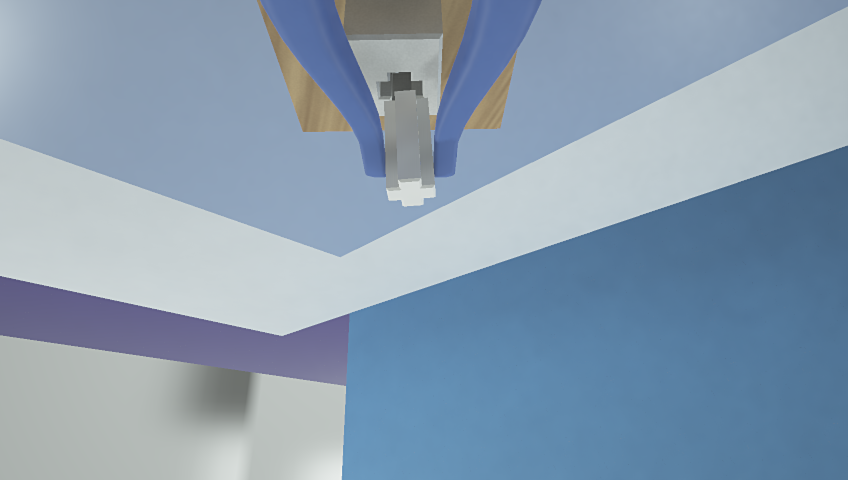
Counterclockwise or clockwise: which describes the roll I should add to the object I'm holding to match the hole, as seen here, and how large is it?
Clockwise, 3°.

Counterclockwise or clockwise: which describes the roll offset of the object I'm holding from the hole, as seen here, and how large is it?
Counterclockwise, 3°.

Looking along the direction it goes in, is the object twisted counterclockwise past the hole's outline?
Yes.

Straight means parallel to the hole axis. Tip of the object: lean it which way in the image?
Right

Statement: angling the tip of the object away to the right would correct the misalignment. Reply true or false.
true

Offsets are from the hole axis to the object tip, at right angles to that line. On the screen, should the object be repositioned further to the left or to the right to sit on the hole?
It should be repositioned further to the left.

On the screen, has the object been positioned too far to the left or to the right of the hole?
It has been positioned too far to the right.

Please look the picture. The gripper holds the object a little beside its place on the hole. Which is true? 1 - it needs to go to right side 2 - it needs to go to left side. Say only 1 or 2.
2

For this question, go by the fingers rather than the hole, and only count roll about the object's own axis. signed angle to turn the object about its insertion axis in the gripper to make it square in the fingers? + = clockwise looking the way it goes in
+3°
